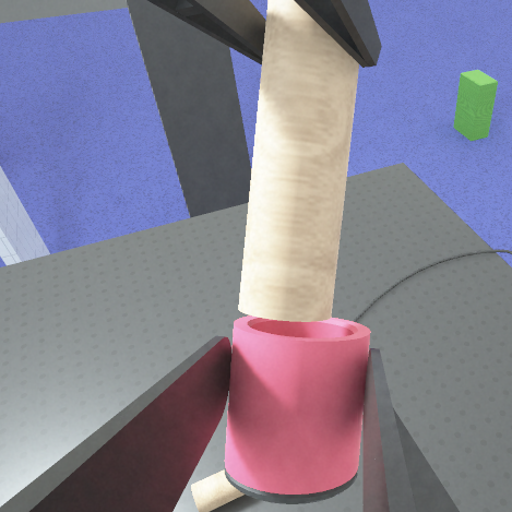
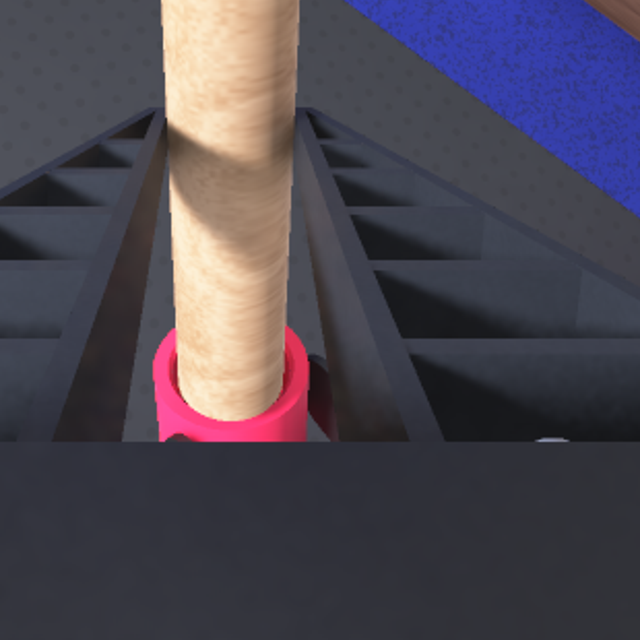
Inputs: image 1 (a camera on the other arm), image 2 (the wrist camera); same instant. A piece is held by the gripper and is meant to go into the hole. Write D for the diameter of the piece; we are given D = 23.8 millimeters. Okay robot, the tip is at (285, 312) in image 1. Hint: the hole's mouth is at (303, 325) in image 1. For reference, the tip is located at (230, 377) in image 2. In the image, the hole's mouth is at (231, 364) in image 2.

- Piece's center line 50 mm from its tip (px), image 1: (305, 116)
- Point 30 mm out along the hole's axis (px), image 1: (311, 215)
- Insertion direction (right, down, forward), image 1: [-0.09, 0.99, 0.08]
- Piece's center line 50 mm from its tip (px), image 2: (230, 203)
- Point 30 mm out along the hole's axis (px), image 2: (227, 270)
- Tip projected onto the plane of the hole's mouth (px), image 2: (231, 390)
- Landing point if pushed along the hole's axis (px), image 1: (284, 328)
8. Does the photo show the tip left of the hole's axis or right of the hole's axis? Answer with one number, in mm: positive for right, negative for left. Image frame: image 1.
-5
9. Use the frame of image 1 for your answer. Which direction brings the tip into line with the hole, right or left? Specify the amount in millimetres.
Right, 5 mm
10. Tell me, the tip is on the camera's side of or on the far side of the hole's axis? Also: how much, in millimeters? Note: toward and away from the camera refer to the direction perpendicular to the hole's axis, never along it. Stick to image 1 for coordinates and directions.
Camera's side, 6 mm
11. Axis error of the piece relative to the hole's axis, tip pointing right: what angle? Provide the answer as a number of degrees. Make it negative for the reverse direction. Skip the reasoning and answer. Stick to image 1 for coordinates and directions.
-1.6
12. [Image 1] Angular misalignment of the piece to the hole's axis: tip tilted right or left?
Left
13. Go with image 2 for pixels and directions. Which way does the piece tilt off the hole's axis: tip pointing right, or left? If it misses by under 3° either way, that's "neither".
neither
